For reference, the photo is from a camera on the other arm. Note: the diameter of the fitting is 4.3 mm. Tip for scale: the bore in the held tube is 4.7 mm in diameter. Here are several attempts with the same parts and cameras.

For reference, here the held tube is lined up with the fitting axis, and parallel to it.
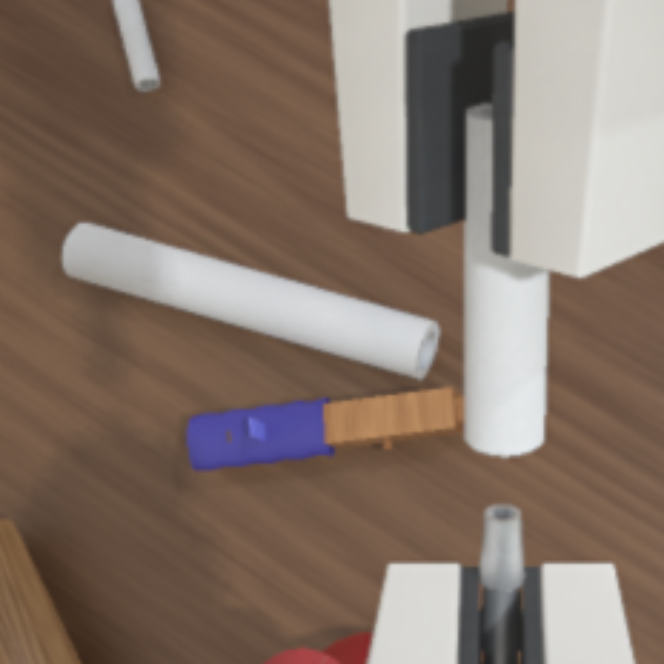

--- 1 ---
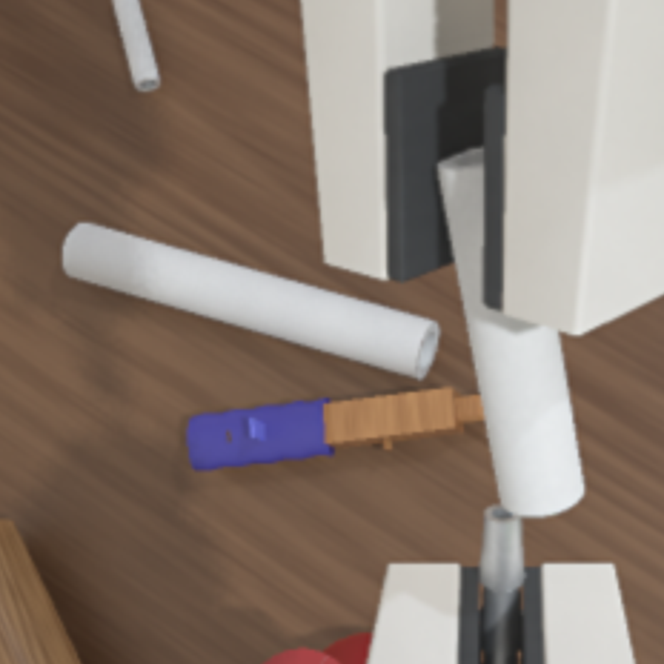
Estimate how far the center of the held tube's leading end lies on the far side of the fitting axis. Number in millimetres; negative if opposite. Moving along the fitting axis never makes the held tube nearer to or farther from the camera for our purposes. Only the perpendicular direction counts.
-8.3

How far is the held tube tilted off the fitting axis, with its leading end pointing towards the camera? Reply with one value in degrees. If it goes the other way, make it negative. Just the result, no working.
1.7
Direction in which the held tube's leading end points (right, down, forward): [0.17, 0.92, 0.35]

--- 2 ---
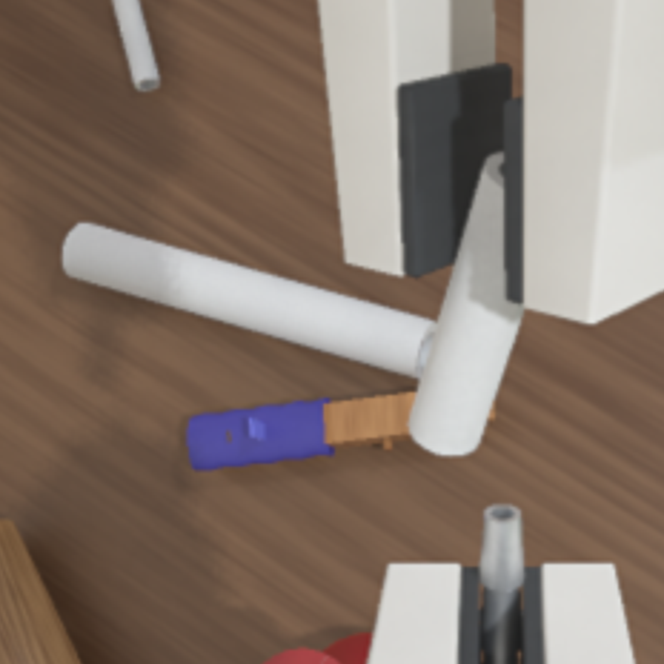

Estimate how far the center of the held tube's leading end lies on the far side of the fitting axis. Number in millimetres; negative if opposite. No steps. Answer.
8.8

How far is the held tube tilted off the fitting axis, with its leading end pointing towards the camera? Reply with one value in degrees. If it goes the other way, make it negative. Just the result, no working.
-15.9
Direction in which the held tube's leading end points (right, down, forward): [-0.26, 0.76, 0.60]

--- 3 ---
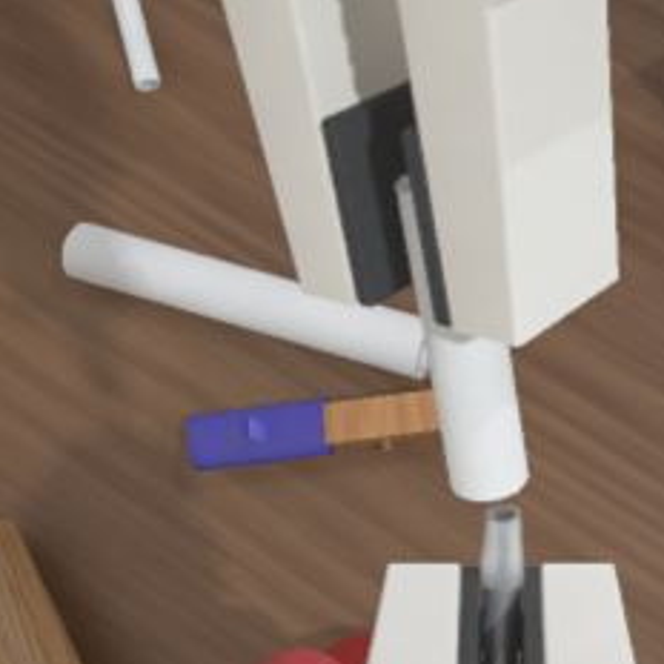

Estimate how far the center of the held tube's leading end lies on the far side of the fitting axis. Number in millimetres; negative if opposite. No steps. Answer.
1.0

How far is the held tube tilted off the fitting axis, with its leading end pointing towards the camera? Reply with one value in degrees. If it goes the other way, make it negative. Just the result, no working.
-4.8
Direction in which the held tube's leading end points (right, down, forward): [0.14, 0.88, 0.45]

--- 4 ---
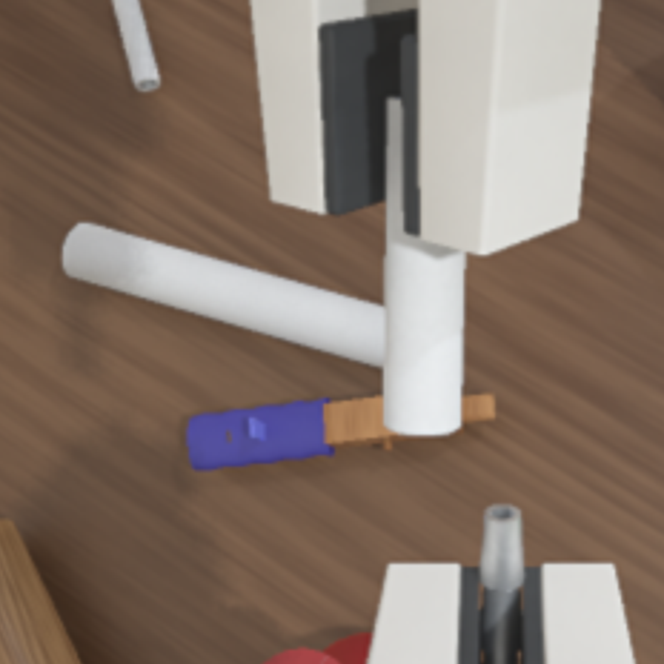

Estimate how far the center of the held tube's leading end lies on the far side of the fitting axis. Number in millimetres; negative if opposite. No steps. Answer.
3.6

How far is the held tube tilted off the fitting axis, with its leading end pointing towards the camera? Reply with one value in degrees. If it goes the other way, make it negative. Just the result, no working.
11.2
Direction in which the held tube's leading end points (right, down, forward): [-0.03, 0.98, 0.20]

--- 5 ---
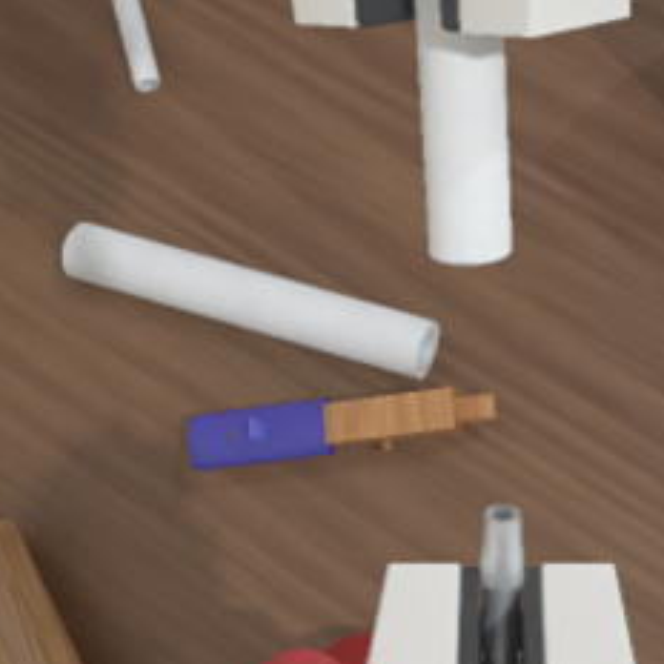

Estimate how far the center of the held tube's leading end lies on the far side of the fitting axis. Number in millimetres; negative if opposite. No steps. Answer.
2.8

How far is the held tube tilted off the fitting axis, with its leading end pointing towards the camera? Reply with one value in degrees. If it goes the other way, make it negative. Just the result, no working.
2.1
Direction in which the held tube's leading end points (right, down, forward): [0.04, 0.94, 0.35]

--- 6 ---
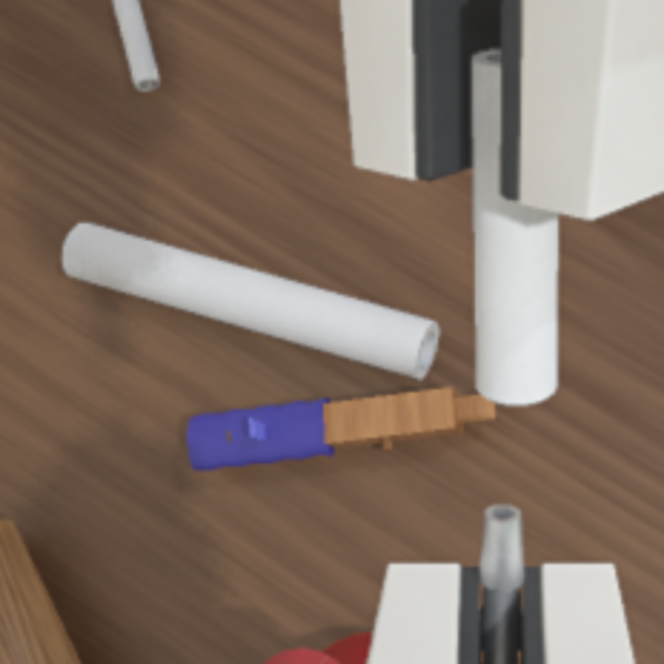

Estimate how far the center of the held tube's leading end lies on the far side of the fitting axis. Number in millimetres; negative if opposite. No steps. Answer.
1.4

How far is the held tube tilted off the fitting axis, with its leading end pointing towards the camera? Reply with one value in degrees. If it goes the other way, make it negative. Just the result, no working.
-1.8
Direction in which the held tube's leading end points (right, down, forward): [0.01, 0.91, 0.41]

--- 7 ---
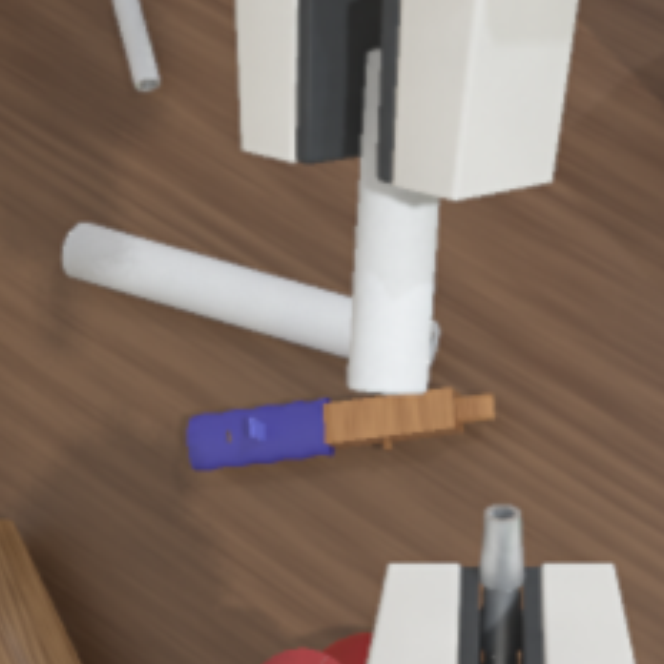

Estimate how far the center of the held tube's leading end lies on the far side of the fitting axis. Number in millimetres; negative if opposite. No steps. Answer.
1.7

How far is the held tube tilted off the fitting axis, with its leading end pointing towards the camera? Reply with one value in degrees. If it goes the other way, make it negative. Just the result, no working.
19.8
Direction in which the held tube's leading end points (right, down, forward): [-0.07, 1.00, 0.05]
